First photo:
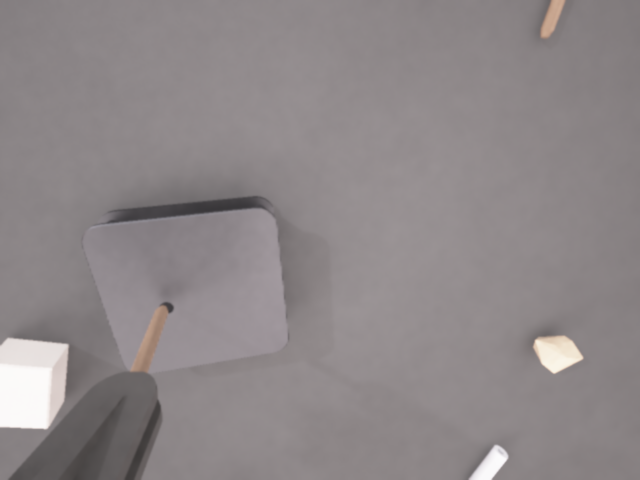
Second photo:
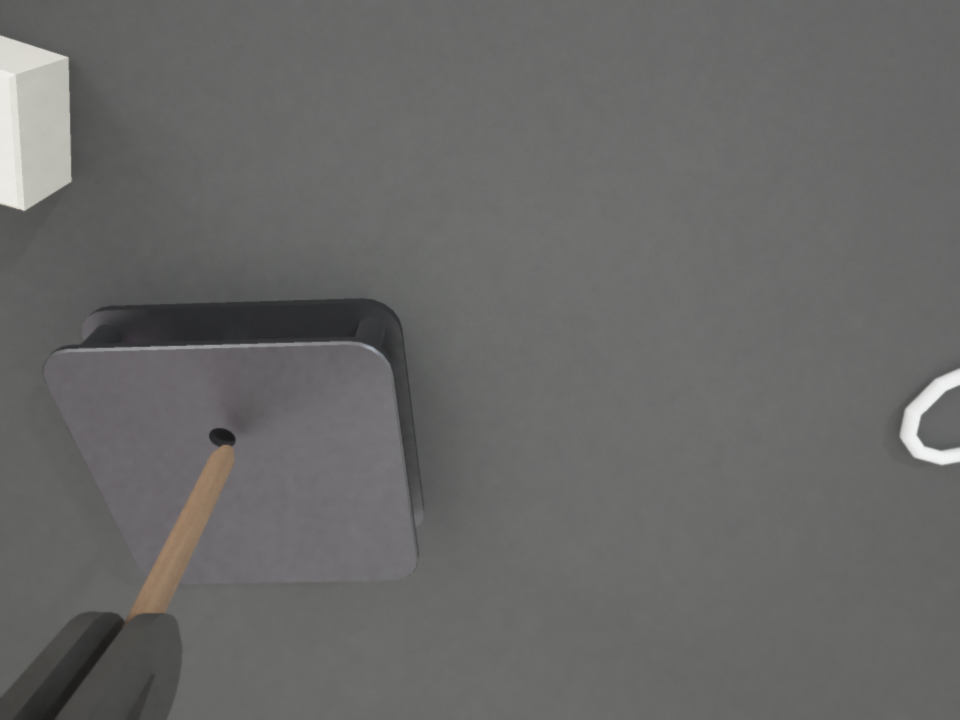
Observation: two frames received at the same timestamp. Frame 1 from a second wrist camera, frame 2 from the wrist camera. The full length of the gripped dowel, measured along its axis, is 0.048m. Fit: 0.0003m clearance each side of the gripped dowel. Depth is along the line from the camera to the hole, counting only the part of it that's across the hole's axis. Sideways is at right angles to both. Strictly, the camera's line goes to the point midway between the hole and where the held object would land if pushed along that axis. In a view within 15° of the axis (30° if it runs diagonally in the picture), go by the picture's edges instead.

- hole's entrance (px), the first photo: [166, 307]
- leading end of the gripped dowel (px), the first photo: [163, 308]
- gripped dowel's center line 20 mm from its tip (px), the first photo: [148, 345]
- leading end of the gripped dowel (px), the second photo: [227, 449]
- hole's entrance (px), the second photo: [222, 438]
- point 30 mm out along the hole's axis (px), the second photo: [154, 568]
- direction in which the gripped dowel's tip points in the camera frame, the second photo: [0.01, -0.56, 0.83]
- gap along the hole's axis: 3 mm
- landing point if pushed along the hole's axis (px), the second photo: [233, 437]
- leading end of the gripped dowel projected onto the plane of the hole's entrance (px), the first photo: [165, 303]

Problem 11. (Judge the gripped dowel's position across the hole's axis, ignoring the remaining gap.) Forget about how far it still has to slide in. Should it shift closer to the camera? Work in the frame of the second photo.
No

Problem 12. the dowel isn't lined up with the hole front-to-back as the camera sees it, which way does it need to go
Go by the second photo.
back, away from the camera

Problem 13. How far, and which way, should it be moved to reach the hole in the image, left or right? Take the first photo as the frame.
1 mm right
